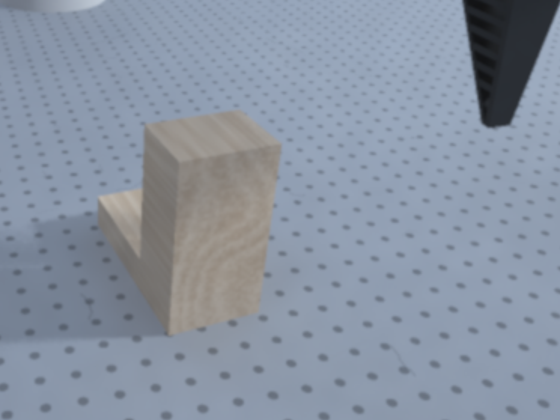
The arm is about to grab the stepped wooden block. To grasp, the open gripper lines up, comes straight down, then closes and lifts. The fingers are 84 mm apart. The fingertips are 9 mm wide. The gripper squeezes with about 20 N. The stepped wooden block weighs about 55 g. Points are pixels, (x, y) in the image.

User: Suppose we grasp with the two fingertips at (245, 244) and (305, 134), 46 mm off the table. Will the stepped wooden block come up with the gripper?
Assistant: No
